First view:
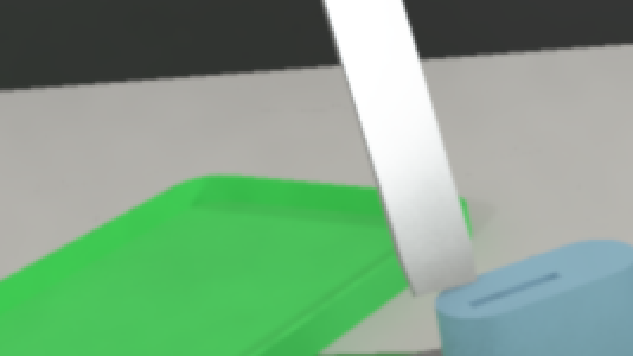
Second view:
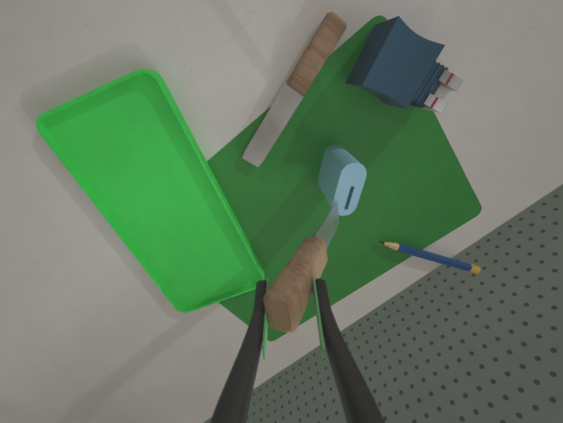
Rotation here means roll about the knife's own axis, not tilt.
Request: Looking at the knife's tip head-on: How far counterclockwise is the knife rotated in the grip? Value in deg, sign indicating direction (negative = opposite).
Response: -6
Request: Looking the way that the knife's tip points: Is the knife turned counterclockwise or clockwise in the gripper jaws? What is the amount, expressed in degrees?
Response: Counterclockwise, 6°
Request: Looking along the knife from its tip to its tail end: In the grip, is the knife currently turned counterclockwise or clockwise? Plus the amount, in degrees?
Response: Clockwise, 6°
